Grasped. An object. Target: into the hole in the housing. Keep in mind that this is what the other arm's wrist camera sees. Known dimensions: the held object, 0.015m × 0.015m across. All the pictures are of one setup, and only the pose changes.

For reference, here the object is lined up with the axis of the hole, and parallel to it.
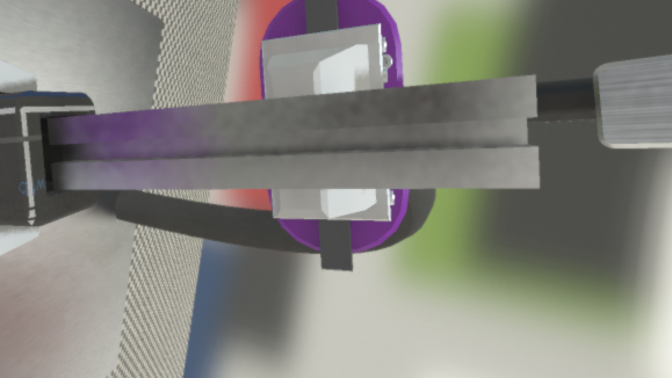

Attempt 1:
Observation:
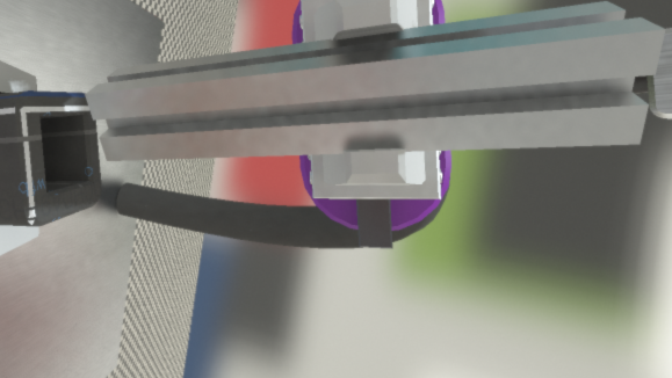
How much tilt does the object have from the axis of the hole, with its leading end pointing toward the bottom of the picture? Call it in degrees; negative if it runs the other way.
0

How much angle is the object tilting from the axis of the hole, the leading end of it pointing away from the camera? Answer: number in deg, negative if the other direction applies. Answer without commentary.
0

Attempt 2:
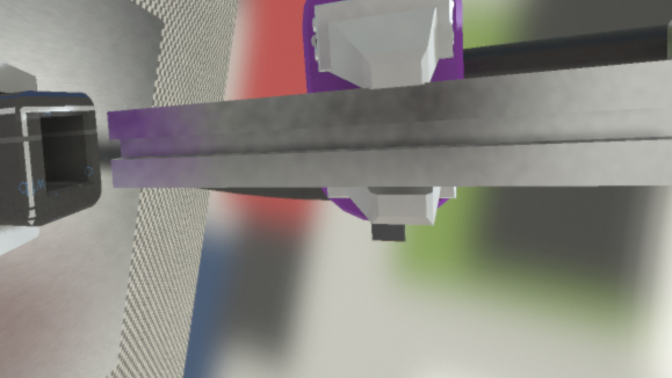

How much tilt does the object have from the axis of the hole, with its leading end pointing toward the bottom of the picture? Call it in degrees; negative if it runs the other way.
0

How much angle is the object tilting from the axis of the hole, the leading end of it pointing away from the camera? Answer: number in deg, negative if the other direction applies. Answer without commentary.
0

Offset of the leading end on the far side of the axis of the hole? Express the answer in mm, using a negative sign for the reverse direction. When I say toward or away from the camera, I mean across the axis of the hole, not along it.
0

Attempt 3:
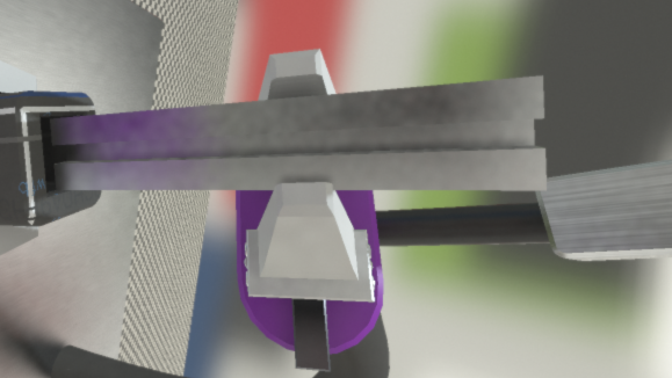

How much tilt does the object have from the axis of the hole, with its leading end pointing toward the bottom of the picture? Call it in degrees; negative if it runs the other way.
0

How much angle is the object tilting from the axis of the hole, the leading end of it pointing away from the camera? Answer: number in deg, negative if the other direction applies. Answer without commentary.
0

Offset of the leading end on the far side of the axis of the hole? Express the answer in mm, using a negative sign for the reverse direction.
0

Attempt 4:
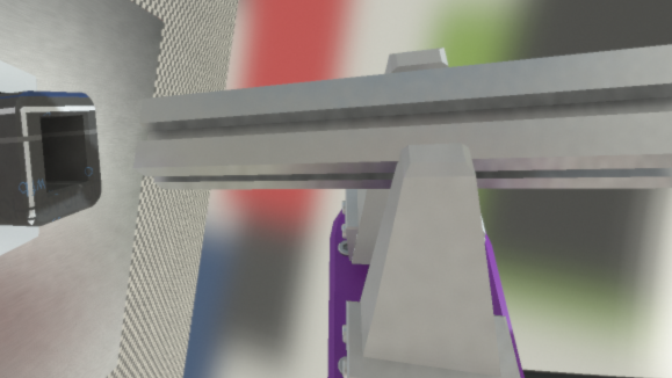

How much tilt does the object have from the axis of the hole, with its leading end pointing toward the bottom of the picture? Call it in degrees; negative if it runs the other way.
0

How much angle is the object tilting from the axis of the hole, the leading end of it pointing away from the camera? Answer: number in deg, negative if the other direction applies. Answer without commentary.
0

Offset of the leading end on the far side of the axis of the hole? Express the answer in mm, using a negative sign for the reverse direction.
3

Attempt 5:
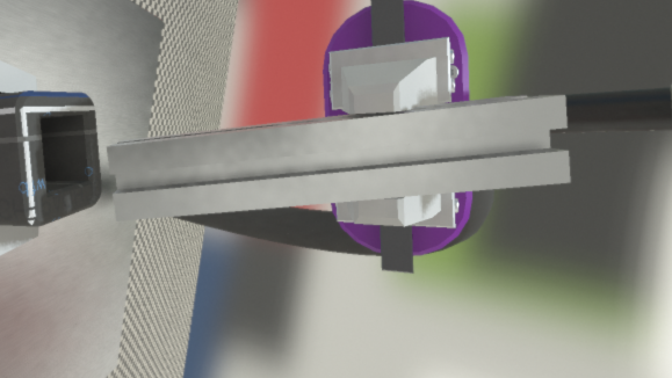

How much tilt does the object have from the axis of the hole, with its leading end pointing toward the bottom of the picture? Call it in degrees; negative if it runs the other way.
4

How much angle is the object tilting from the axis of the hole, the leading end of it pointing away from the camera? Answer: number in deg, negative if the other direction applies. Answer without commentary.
-17

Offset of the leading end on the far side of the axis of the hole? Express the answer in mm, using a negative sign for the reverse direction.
1

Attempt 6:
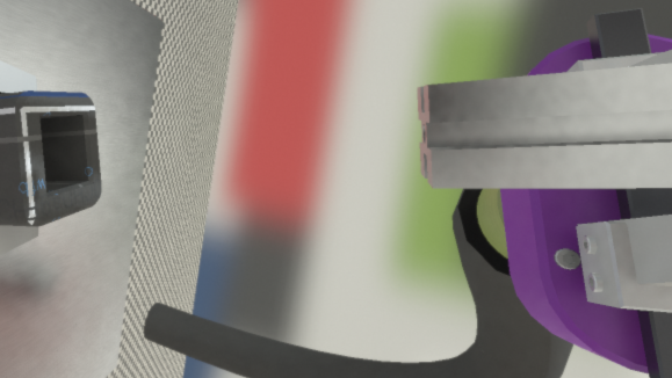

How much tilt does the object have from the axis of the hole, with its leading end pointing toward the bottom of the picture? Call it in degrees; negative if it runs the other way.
0

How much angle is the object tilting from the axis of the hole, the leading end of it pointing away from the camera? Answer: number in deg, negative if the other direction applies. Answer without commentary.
0

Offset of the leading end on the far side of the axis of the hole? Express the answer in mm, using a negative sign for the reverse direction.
0

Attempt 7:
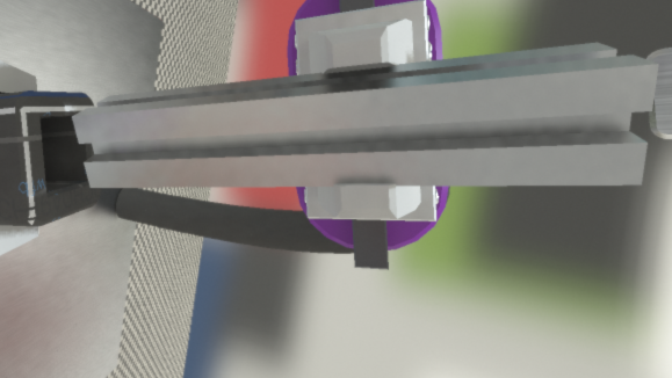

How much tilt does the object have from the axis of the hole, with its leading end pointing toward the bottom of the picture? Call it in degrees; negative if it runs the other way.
0

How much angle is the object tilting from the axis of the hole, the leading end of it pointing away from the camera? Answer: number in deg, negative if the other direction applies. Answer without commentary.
0

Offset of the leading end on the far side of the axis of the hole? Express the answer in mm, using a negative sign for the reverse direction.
-3
